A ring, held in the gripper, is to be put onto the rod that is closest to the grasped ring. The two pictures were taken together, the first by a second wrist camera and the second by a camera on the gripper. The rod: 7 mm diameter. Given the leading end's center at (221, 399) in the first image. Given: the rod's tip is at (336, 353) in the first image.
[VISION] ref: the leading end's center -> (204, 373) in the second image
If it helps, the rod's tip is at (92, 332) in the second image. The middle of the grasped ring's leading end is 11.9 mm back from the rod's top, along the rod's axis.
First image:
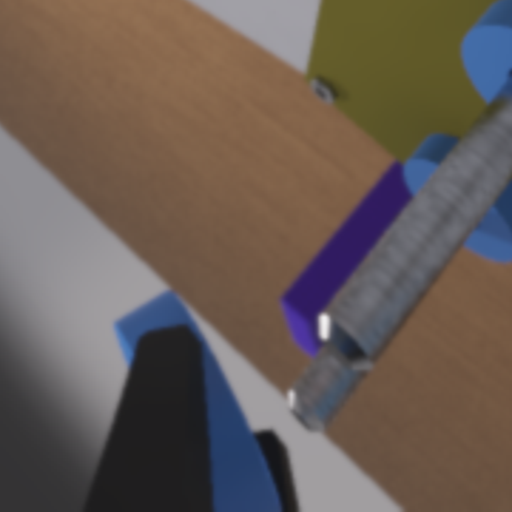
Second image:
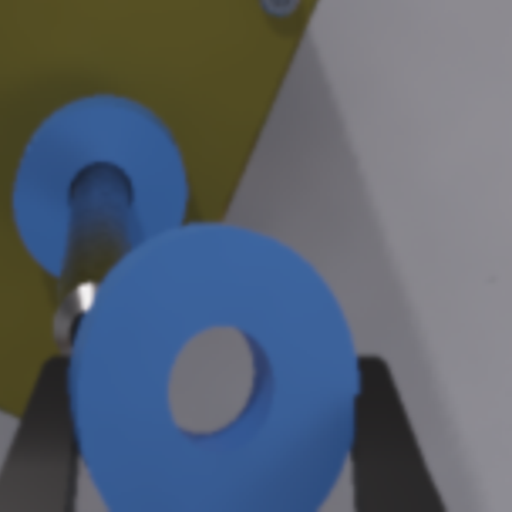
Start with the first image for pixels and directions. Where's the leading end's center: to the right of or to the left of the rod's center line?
left

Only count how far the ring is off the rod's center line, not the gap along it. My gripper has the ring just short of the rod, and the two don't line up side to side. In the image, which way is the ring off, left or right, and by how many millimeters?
Left, 5.6 mm

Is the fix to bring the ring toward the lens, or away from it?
Away from the lens, 7.1 mm.

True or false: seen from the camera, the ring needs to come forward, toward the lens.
False

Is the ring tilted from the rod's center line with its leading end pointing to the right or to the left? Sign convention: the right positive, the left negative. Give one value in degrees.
16

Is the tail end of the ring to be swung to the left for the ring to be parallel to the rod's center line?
no
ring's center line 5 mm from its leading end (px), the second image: (218, 385)
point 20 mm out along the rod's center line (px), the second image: (85, 458)
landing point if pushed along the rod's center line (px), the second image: (194, 309)
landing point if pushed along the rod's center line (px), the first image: (304, 297)

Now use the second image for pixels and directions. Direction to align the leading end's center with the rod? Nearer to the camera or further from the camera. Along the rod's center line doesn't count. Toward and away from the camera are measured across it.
further

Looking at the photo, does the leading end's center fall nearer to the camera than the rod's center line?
yes
